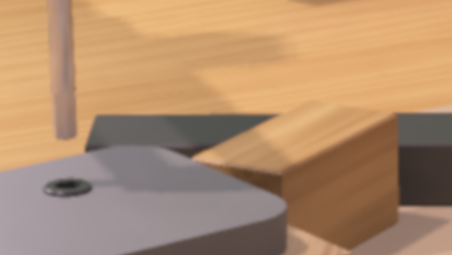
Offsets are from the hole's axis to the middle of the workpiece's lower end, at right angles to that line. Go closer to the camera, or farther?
Closer.
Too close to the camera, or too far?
Too far.
